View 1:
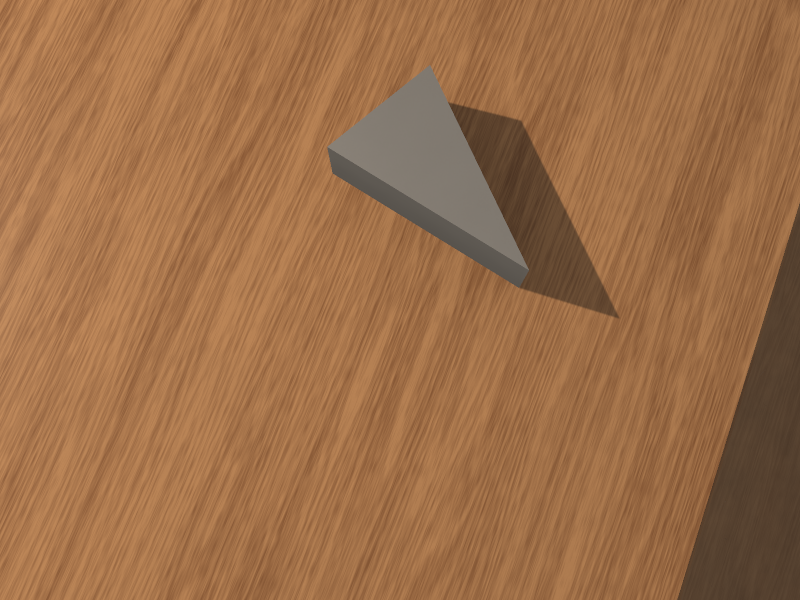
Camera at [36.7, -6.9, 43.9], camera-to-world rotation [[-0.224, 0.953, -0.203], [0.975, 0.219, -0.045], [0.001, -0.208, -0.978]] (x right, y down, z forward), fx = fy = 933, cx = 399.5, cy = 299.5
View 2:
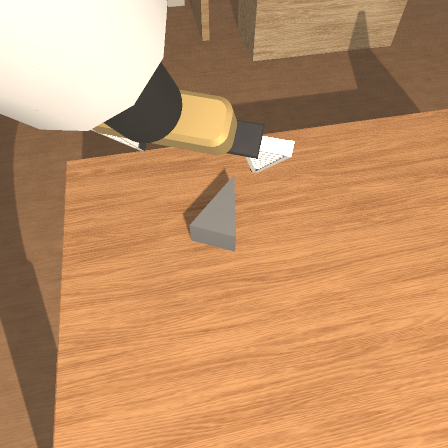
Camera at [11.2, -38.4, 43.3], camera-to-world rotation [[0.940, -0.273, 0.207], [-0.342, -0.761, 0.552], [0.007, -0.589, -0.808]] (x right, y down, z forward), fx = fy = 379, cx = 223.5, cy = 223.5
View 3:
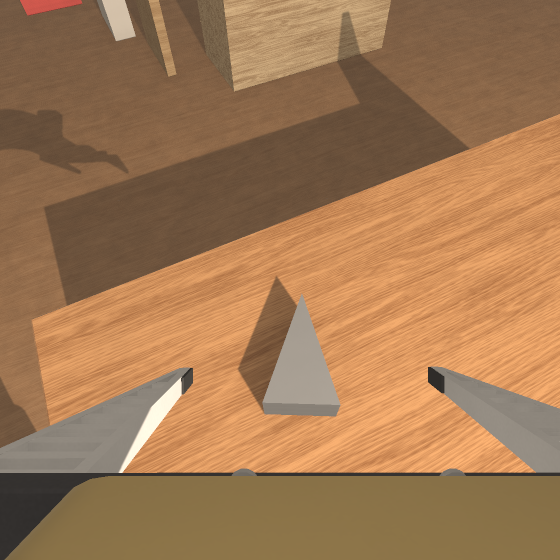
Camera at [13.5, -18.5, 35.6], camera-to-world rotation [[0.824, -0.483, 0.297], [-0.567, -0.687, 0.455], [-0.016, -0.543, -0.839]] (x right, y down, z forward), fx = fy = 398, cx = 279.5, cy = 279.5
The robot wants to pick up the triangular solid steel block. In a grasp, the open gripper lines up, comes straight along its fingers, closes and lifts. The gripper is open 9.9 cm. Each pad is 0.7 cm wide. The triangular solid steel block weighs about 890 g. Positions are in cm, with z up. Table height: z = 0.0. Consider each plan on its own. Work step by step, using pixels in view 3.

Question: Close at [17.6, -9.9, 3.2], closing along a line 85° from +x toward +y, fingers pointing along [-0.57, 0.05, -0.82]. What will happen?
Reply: Open fingertips: [240, 350] and [299, 456]
Their height above the table: 3.2 cm
Way in: clear.
The fingers overlap it by 0.7 cm from their tips.
They meet a corner or a slope.
That's too steep for friction to hold.
Answer: It slips out of the fingers as they lift.

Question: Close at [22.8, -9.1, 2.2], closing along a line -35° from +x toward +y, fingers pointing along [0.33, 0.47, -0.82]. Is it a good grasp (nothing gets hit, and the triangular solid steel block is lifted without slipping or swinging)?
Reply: Open fingertips: [255, 361] and [368, 361]
Their height above the table: 2.2 cm
Way in: clear.
The fingers overlap it by 1.9 cm from their tips.
Width at the pads: 4.3 cm
Once gripped, the pads press on it about 15° from head-on.
Weight: about 890 g
Center of mass: [300, 370]
The pads can hold that.
Answer: Yes.
